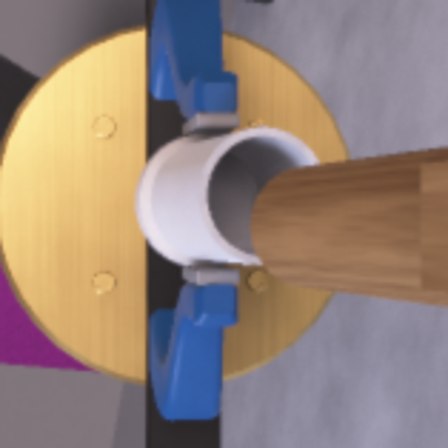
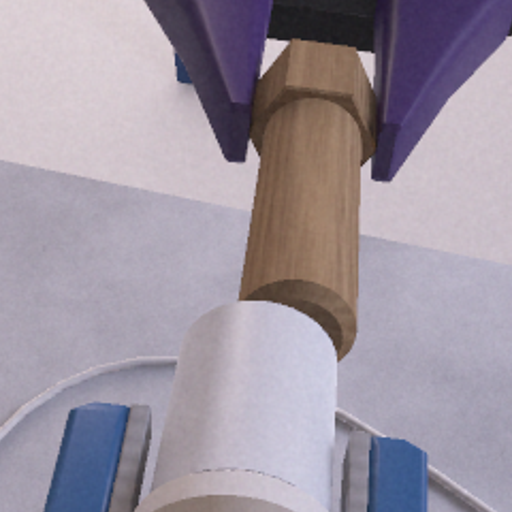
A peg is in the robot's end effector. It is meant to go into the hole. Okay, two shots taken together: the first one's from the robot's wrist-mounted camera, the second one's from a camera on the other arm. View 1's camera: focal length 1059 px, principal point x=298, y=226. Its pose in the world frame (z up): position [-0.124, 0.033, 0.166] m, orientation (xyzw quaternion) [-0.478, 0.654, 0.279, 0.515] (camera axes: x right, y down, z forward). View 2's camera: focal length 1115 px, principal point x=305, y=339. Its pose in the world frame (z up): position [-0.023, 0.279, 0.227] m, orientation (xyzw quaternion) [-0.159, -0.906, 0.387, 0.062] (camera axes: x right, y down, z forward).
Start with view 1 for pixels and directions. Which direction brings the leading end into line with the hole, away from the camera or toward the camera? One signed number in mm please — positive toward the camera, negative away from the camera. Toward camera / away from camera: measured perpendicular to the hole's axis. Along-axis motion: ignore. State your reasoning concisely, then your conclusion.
View 1: leading end at x=301, y=226, hole at x=265, y=196
View 2: leading end at x=295, y=337, hole at x=258, y=362
Let g be the gap along the axis, d the offset away from view 1's camera, and s the offset downward in view 1
s ≈ 4.9 mm
In view 1 it looks 5.1 mm out along the axis: 0.35 g + 0.94 d - 0.04 s = 5.1
In view 2 it looks 4.3 mm out along the axis: 0.66 g - 0.75 d - 0.03 s = 4.3
Solving: g = 9.2 mm, d = 2.2 mm
=> +2.2
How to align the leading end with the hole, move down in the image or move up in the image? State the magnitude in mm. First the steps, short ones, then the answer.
Leading end at x=301, y=226, hole at x=265, y=196
Gap along the axis ≈ 9.3 mm
Pushed straight in, it lands at x=279, y=226
Its miss has a component of 31.1 px down in the image
Scale that way ≈ 6.36 px/mm
Offset = 31.1 / 6.36 = 4.9 mm
=> Up, 4.9 mm
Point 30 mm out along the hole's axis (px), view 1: x=345, y=190
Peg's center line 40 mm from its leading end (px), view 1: x=434, y=226
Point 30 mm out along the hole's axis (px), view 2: x=274, y=236
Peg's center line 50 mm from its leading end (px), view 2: x=311, y=157
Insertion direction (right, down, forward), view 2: [-0.05, 0.64, -0.76]
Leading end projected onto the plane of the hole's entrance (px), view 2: x=291, y=380
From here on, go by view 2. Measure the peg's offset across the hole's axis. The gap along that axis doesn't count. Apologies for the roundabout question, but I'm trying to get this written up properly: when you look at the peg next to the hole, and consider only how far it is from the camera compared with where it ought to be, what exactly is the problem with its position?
It's too far from the camera
